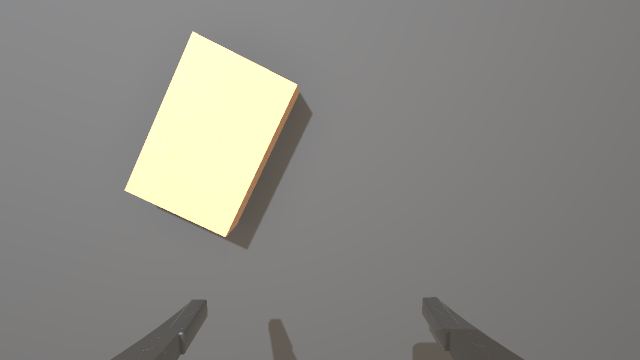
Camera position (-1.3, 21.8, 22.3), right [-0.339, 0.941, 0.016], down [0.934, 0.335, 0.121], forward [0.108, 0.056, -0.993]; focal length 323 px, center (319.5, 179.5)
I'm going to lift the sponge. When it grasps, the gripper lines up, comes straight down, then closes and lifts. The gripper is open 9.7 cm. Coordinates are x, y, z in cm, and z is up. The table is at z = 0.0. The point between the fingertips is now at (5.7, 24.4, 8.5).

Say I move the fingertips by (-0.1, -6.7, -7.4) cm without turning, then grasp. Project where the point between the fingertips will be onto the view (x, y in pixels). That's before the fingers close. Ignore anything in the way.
(221, 218)

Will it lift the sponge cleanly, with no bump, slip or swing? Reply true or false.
false
